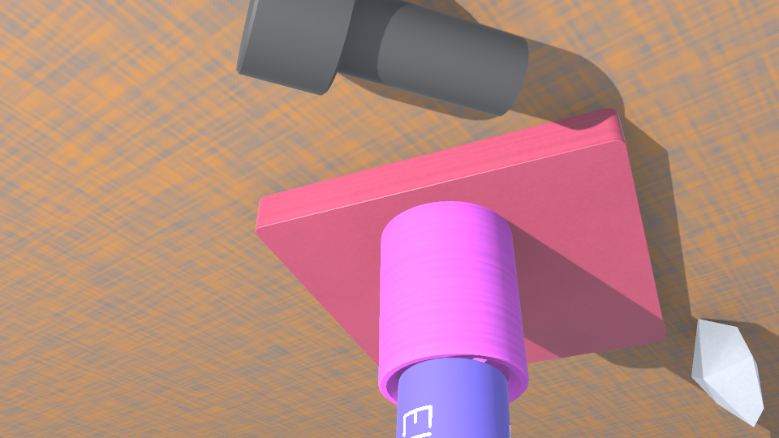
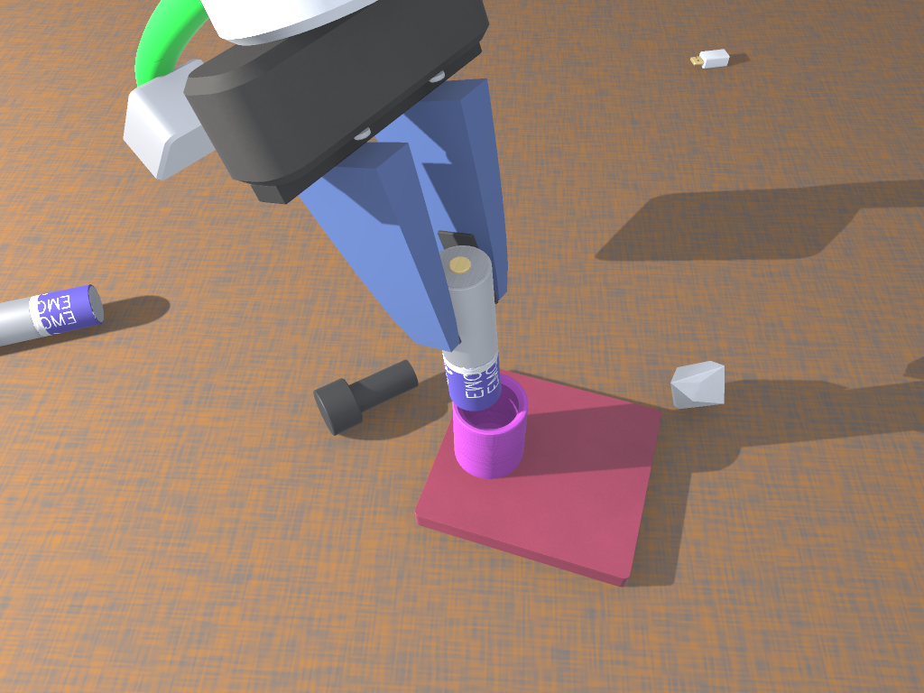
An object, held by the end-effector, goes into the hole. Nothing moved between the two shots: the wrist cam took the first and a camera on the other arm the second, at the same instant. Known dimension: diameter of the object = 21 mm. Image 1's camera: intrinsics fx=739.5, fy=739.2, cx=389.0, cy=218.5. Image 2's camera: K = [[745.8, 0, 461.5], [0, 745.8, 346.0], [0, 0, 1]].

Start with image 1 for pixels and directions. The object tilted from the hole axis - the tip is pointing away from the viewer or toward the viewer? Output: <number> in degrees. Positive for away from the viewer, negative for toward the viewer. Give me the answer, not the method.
+4

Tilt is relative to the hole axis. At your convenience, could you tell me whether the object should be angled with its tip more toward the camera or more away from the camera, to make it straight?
Toward

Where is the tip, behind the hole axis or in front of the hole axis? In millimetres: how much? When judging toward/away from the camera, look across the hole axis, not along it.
7 mm in front
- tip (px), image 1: (452, 383)
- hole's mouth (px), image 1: (453, 386)
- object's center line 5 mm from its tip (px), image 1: (452, 407)
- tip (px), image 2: (475, 390)
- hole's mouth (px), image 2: (490, 402)
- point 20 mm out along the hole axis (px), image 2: (491, 372)
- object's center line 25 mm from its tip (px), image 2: (470, 351)
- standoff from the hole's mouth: 3 mm
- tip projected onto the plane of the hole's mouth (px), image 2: (475, 393)
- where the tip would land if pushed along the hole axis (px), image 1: (452, 371)

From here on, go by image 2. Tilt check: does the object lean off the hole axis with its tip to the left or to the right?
right

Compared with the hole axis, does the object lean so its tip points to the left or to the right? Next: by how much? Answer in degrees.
4° right
